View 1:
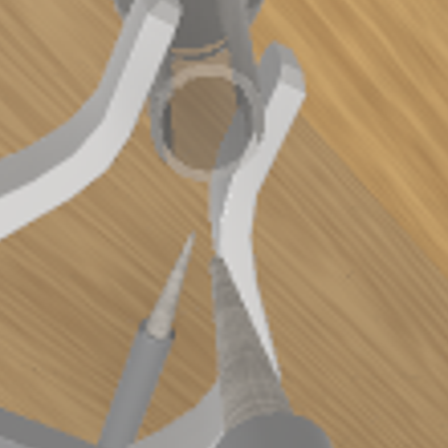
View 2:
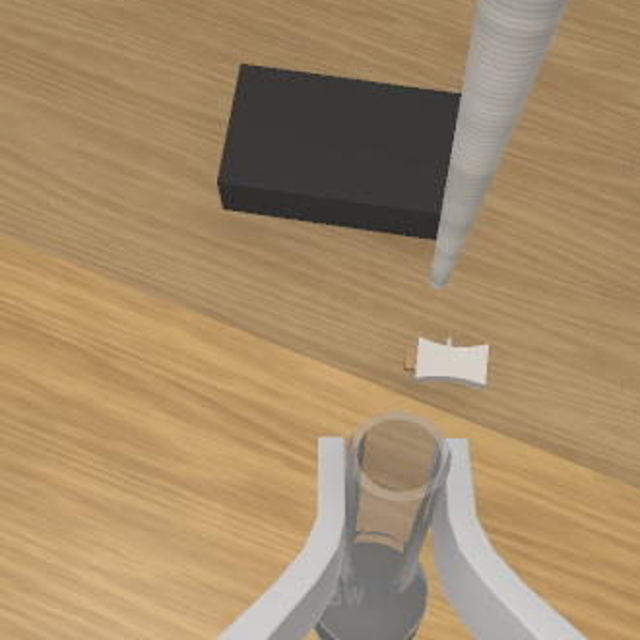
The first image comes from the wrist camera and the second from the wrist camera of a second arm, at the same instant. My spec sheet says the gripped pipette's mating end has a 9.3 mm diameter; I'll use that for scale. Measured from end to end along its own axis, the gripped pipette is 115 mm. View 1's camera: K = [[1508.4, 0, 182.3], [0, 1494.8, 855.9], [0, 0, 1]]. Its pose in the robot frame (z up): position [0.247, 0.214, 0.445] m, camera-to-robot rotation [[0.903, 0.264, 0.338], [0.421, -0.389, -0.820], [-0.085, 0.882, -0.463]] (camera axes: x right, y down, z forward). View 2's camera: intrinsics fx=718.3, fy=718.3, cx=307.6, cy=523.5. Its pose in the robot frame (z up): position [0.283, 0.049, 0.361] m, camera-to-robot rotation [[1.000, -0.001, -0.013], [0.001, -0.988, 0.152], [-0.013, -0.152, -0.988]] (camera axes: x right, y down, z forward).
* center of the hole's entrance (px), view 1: x=207, y=124
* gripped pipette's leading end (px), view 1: x=217, y=262
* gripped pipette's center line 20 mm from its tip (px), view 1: x=237, y=341
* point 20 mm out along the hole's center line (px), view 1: x=215, y=184
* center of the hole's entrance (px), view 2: x=399, y=454
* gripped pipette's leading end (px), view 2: x=437, y=283
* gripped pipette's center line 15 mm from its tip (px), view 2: x=473, y=161
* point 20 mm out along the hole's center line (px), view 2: x=415, y=380
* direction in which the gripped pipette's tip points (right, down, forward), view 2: [-0.06, 0.44, 0.90]
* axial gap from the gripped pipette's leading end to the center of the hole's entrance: 0.0399 m
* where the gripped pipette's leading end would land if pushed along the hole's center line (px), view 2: x=398, y=462
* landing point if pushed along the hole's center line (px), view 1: x=201, y=133

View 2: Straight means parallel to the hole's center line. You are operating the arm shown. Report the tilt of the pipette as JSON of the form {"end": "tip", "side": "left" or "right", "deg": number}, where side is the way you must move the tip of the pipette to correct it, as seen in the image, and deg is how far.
{"end": "tip", "side": "right", "deg": 3}

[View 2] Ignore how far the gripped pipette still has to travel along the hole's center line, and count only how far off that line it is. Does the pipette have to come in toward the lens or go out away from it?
out

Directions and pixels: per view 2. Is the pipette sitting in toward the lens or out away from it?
in

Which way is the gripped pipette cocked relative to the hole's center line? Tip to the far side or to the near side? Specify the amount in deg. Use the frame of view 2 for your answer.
2° to the near side

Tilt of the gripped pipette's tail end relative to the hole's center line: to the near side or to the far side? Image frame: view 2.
far side

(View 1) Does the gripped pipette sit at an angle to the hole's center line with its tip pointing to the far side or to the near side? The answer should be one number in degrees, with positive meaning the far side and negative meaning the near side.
-1

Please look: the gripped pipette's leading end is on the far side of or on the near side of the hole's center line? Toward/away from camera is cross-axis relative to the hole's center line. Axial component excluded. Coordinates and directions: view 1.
far side

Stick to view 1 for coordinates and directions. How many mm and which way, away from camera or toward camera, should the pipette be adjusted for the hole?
1.2 mm toward the camera.
